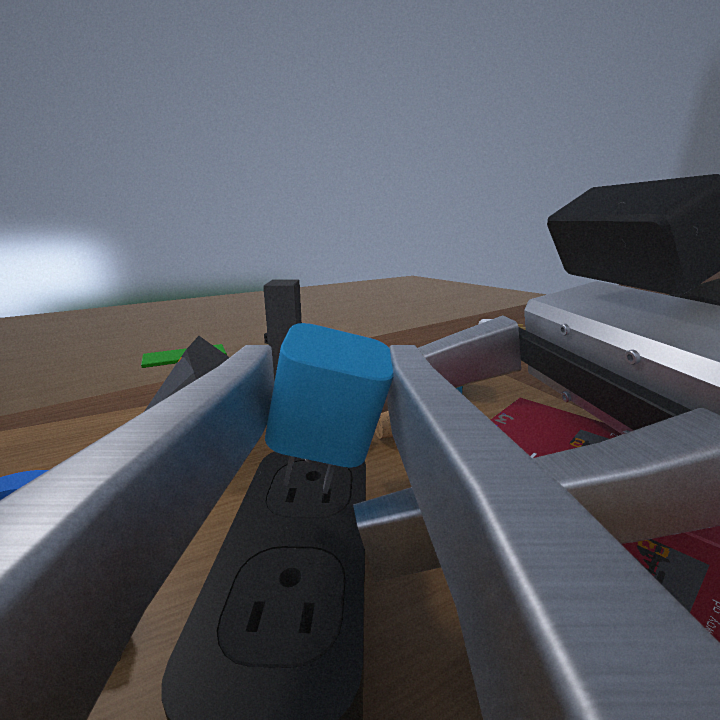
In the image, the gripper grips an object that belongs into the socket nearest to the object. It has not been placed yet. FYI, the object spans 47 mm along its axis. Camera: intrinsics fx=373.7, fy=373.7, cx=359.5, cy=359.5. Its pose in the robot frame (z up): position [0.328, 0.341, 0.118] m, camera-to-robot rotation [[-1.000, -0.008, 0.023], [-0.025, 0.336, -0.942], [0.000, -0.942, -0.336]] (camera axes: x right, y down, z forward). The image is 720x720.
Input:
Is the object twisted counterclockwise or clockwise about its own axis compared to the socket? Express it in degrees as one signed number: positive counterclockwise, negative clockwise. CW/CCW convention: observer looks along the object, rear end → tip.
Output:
1
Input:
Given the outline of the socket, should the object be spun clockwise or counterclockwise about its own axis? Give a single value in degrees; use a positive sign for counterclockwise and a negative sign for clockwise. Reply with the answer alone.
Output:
-1
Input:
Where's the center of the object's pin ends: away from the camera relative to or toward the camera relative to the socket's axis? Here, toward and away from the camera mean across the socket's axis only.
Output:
Toward
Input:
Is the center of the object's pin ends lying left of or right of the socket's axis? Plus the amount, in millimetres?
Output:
Left, 0.6 mm
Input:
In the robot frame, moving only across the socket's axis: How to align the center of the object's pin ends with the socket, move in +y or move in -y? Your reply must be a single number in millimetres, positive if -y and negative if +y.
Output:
9.1
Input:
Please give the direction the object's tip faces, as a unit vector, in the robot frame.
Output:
[0.25, -0.12, -0.96]
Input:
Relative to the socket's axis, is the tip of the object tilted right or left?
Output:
Left
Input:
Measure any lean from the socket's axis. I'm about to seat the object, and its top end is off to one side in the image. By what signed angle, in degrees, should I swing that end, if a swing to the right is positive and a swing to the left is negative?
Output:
-13°
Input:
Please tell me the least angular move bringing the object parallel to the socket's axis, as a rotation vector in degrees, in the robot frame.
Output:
[7, 15, 0]
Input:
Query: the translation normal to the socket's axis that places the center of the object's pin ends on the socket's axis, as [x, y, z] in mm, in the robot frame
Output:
[1.1, -9.1, 0.0]
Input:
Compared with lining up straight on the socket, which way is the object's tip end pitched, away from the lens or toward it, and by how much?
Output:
Away from the lens, 10°
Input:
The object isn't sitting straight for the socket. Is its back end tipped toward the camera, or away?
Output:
Toward
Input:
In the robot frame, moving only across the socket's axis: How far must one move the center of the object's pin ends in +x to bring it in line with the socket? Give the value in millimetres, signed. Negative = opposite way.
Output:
1.1
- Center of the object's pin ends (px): (308, 471)
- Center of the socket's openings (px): (311, 485)
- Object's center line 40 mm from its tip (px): (334, 370)
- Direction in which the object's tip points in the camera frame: [-0.25, 0.86, 0.44]
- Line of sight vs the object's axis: 46°
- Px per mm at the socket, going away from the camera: 1.7
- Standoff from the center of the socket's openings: 13.0 mm
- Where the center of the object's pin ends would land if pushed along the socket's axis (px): (310, 503)
